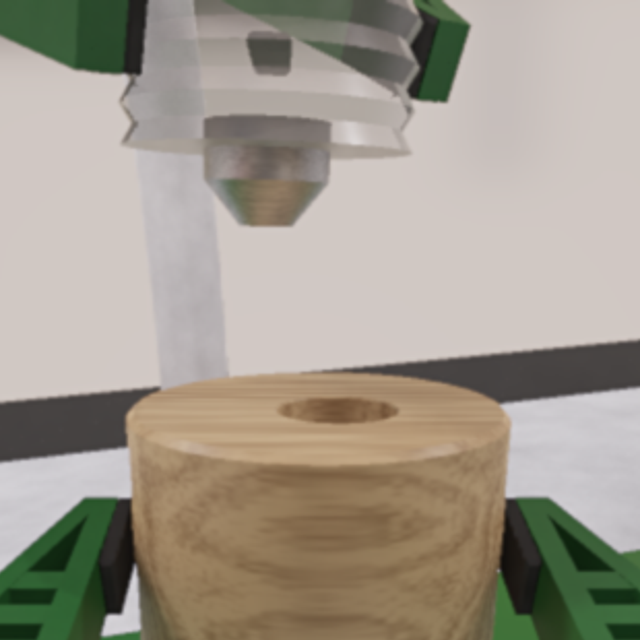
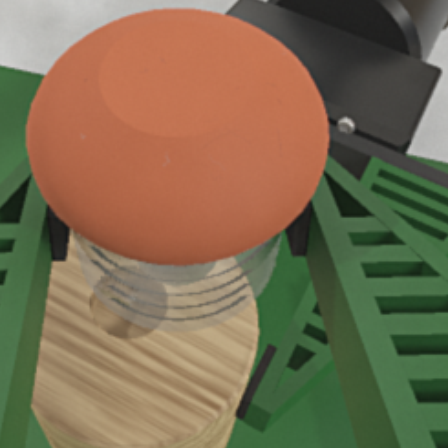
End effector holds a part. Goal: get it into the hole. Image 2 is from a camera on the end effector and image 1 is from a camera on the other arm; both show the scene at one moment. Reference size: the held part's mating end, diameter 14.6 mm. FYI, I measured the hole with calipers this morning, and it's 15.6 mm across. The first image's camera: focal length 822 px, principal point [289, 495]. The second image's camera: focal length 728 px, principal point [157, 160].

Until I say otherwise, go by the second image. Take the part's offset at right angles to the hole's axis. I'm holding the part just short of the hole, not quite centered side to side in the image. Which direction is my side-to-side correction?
Leftward.

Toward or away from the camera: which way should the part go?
Away from the camera

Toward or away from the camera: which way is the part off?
Toward the camera

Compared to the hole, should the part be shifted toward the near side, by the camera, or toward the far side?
Toward the far side, 2.3 mm.
